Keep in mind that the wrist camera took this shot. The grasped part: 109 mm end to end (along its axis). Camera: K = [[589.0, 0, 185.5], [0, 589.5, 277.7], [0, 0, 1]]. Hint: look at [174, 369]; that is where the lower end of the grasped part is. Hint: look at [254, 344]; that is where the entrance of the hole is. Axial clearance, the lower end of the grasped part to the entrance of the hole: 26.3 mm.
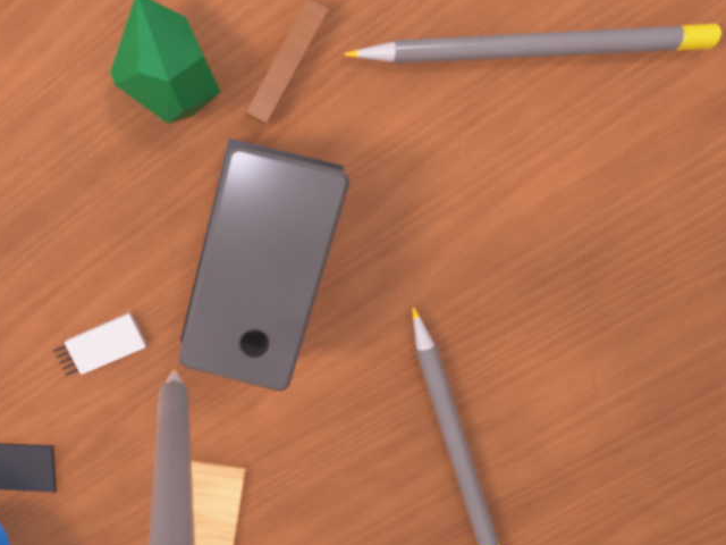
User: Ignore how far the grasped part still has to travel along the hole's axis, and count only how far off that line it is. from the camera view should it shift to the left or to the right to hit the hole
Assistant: to the right
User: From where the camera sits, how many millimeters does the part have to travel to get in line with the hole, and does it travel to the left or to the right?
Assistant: 21.7 mm, to the right
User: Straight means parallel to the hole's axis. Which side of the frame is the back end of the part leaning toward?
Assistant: Right
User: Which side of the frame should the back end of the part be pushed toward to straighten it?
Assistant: Left
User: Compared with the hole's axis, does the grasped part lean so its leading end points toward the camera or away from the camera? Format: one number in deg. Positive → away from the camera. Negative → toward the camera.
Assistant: -0.1
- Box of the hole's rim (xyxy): [240, 330, 269, 358]
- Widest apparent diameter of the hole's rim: 30 px
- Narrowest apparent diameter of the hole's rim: 28 px
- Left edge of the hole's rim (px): [240, 342]
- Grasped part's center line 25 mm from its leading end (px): [173, 414]
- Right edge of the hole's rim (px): [269, 346]
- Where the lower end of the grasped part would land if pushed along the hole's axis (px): [183, 337]
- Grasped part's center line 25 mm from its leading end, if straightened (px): [161, 412]
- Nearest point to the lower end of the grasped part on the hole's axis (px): [256, 378]
